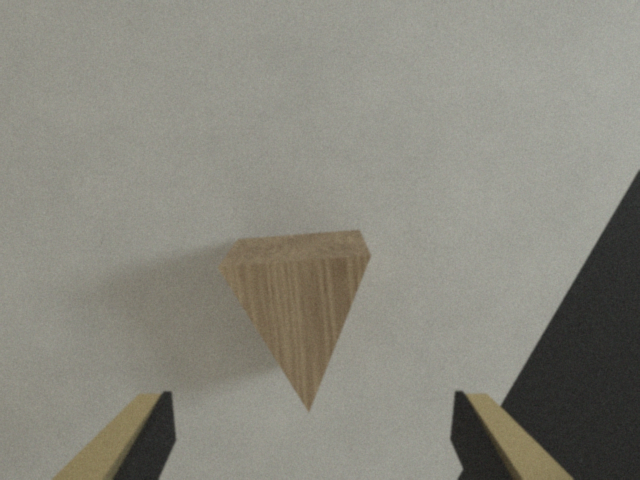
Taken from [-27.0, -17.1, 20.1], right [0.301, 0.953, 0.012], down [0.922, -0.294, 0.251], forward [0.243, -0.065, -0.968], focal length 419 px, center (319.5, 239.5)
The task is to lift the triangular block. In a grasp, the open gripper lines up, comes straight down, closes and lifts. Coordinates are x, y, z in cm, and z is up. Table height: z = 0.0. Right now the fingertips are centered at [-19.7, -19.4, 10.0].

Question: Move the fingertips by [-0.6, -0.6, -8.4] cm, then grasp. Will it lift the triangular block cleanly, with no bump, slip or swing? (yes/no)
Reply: yes

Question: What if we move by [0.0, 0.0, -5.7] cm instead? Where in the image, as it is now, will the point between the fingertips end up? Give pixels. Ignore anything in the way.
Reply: [314, 323]

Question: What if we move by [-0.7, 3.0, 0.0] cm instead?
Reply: [412, 364]
